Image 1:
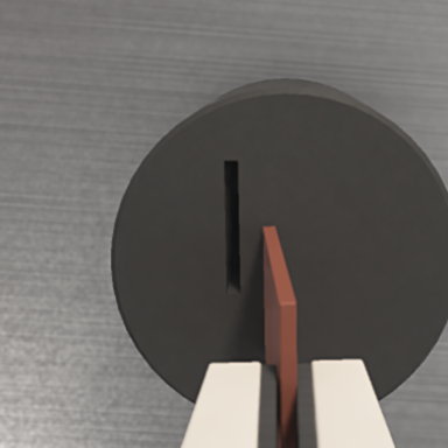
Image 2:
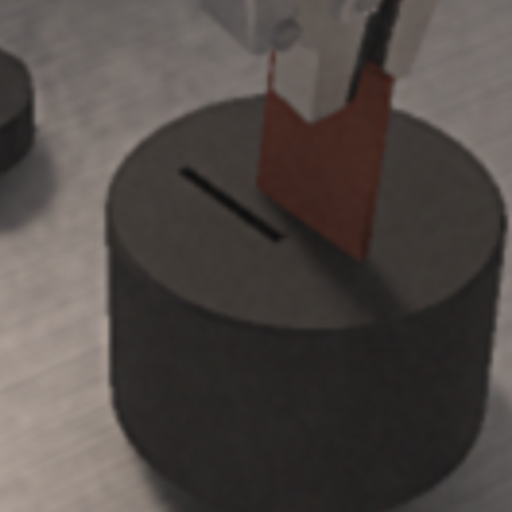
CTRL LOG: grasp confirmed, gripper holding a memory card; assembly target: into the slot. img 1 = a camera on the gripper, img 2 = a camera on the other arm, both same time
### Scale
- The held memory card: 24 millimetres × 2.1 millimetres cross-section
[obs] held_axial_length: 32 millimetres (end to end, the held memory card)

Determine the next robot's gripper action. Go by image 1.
Swing the memory card's back end 5 deg to the left, pivoting on its leading end. Move the memory card 8.4 mm to the left and 10.6 mm nearer to the camera. Then slide it straight in.
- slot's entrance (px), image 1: (232,227)
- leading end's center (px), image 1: (269,291)
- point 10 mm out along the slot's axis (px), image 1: (227,246)
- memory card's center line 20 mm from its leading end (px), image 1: (280,347)
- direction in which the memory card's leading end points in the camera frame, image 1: [-0.12, -0.07, 0.99]
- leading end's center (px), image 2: (310,221)
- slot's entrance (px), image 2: (230,203)
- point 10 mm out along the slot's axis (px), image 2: (231,152)
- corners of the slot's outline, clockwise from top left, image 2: (175,171), (187,165), (287,237), (274,244)
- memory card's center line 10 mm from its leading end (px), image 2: (317,168)
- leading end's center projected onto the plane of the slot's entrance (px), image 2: (310,223)
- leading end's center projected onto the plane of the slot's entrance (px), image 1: (270,290)
